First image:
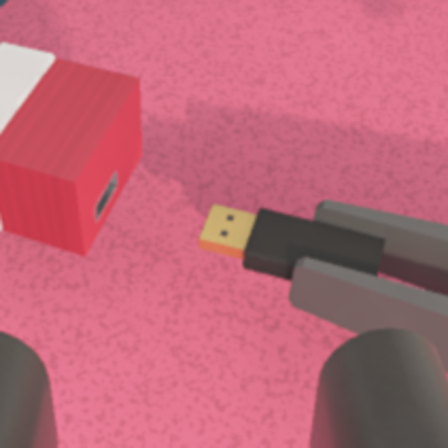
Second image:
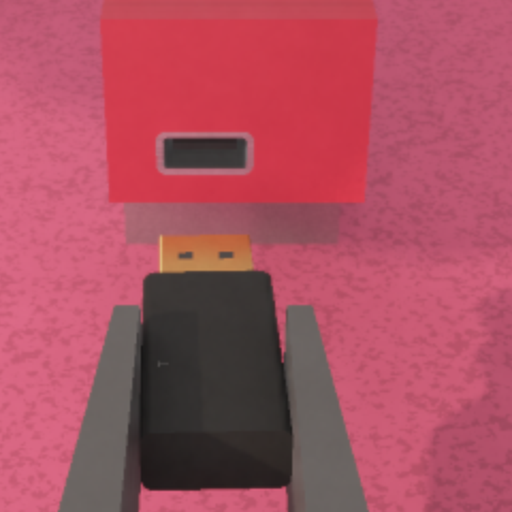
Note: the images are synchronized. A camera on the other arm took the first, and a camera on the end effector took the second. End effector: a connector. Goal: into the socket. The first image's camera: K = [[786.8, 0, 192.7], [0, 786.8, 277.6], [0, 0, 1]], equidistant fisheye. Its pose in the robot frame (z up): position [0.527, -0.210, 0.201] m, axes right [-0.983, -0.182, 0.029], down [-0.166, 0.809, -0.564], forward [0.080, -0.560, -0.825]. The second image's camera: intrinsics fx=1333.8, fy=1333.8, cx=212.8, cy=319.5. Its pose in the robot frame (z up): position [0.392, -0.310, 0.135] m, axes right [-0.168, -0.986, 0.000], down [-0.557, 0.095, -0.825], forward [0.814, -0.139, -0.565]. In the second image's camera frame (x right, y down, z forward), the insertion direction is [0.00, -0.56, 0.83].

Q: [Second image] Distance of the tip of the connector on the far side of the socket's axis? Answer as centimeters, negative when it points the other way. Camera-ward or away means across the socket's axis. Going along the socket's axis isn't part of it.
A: -0.01

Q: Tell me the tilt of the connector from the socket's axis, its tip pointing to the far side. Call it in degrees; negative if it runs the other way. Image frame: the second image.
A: 2

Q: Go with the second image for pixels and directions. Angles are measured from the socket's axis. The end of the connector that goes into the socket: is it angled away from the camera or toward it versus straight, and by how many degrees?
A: Away from the camera, 2°

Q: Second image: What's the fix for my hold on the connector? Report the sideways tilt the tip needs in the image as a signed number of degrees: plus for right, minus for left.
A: 2°
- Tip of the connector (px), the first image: (205, 225)
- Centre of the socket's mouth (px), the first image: (106, 196)
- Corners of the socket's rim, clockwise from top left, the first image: (115, 173), (116, 185), (97, 219), (95, 207)
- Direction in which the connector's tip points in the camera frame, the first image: [-0.95, -0.25, 0.18]
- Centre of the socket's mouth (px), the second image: (204, 153)
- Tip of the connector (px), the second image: (204, 249)
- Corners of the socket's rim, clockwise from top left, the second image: (162, 137), (247, 137), (246, 168), (163, 168)
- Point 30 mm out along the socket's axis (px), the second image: (203, 258)
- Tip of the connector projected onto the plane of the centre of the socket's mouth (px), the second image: (205, 152)
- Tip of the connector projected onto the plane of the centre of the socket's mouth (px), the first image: (106, 195)
